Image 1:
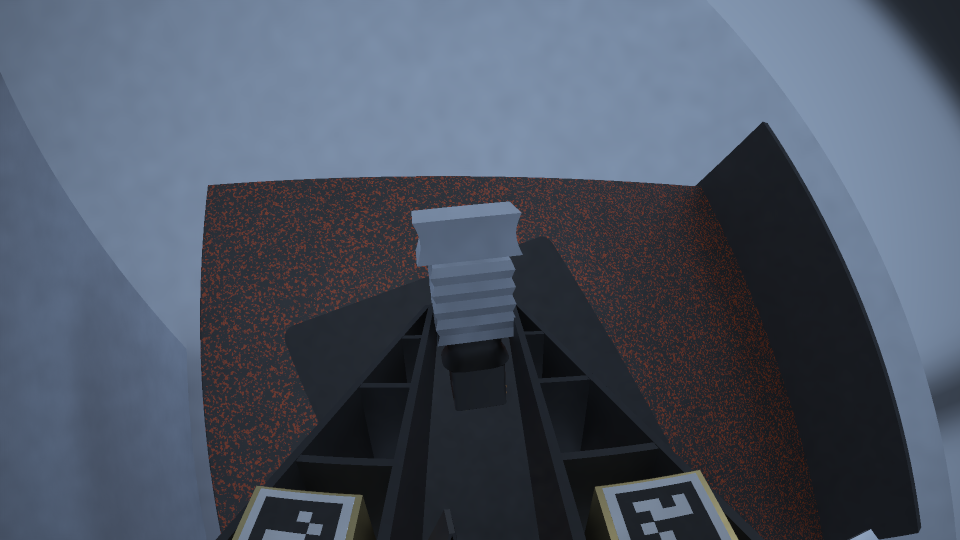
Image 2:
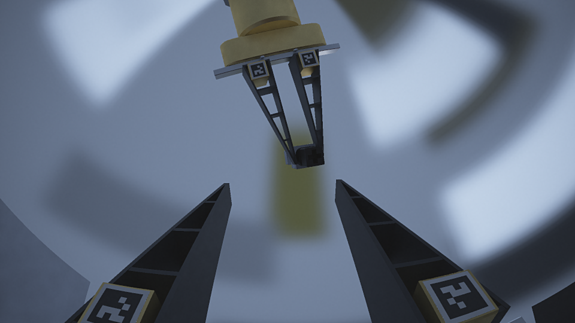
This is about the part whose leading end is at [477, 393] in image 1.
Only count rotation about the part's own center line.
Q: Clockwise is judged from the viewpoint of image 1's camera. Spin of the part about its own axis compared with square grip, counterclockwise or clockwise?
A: counterclockwise
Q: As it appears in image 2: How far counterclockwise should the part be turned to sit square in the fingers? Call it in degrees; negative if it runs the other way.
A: 7
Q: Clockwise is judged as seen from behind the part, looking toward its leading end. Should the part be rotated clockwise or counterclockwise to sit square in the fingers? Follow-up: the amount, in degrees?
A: 7° clockwise
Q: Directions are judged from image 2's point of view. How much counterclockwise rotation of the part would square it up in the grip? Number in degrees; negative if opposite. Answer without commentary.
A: 7
